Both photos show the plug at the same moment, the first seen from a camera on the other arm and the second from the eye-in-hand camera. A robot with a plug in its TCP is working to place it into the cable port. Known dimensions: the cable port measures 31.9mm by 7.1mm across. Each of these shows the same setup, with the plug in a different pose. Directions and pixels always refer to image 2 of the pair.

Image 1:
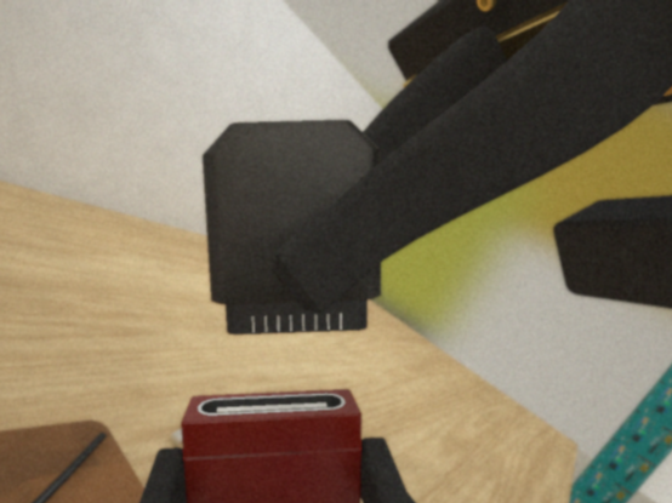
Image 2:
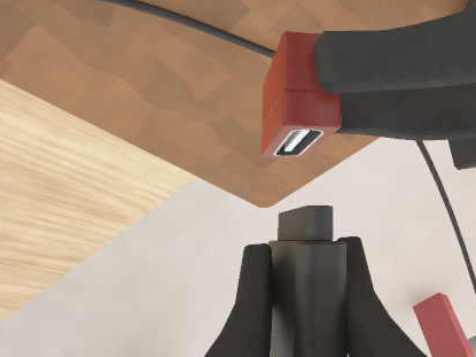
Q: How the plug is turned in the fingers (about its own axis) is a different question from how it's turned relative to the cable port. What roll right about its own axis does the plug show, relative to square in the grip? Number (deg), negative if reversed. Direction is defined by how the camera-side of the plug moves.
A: 15
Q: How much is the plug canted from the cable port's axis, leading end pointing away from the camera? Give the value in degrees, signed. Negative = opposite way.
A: 0
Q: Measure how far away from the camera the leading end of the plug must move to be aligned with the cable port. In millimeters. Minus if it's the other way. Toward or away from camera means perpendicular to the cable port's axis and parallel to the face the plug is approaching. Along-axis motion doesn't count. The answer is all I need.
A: 5.8
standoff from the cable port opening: 17.4 mm

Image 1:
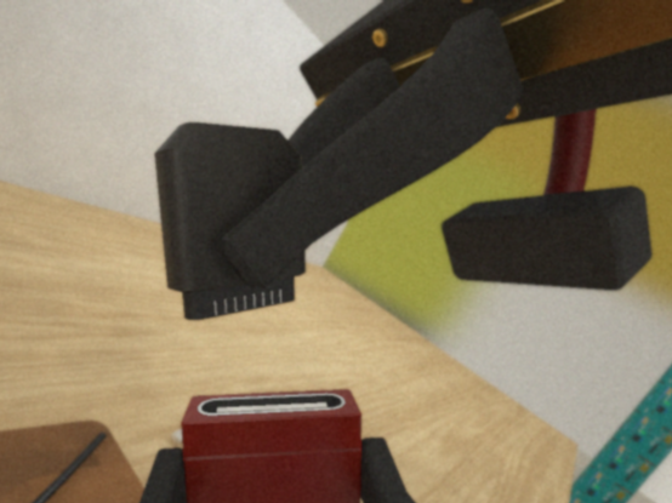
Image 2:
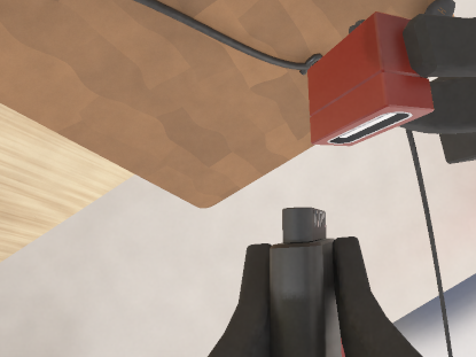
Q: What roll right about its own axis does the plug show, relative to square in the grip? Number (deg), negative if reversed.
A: -10
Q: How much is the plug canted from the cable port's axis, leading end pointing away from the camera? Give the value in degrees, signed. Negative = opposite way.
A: -1
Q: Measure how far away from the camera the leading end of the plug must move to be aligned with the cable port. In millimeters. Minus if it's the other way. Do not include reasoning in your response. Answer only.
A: 1.7
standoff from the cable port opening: 19.1 mm

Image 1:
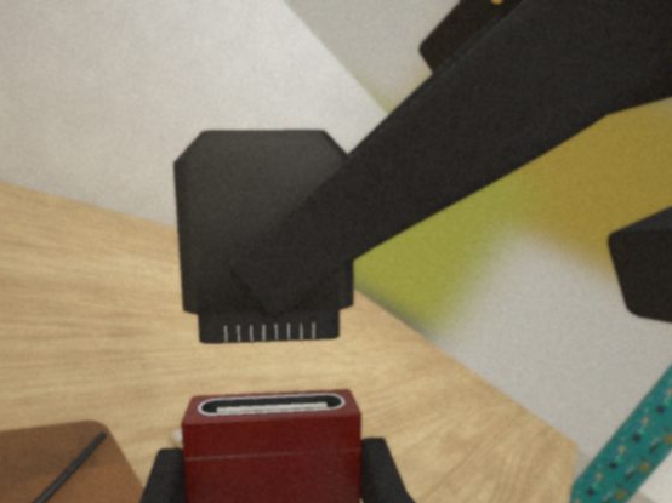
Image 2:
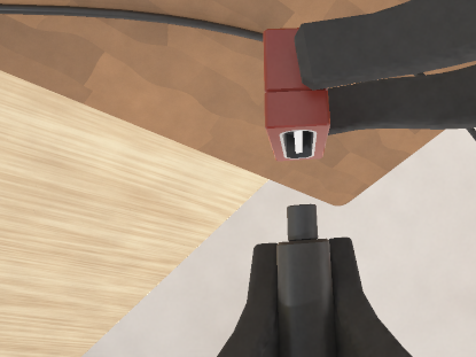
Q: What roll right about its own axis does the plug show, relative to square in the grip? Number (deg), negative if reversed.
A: 0
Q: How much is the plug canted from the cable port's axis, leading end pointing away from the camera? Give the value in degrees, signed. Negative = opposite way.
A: 0
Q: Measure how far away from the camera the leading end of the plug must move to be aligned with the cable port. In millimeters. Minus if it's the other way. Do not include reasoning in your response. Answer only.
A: 0.0
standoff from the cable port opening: 15.6 mm

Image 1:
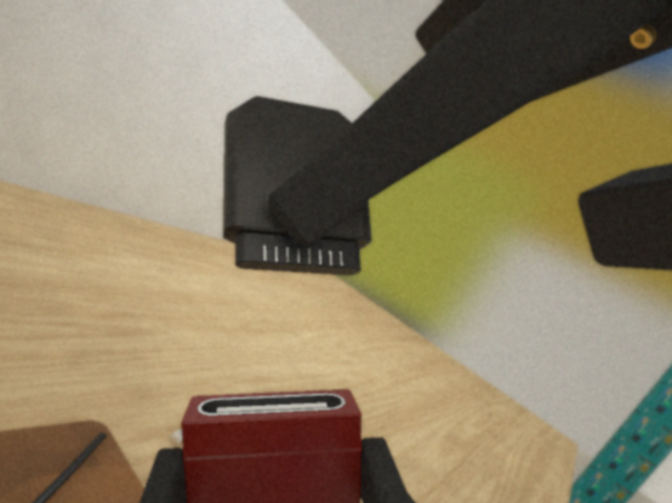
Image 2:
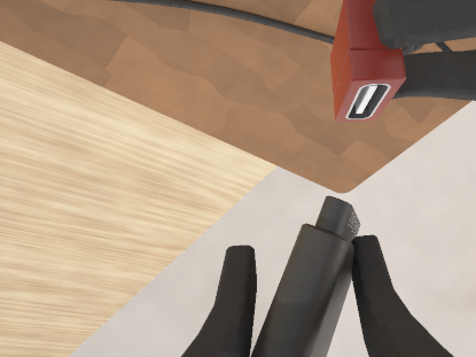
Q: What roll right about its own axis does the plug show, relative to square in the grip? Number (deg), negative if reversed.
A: -12
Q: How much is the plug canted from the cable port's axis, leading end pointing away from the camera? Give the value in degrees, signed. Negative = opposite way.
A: 6
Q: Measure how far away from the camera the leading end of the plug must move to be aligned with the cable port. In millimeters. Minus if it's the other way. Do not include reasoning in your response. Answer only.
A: 9.1
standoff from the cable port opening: 29.6 mm

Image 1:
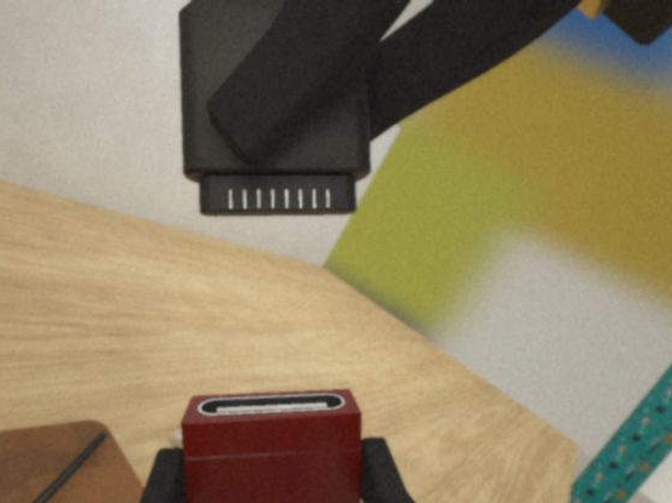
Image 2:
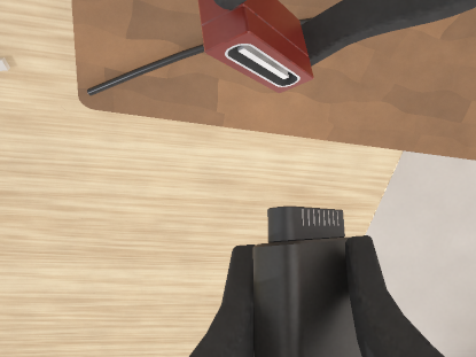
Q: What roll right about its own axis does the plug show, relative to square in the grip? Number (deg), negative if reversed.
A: -29
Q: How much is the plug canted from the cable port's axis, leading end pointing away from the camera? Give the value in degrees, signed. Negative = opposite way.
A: -5
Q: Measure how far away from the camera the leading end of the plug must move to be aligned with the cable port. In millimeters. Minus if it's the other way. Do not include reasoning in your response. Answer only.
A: 4.5
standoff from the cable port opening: 42.9 mm
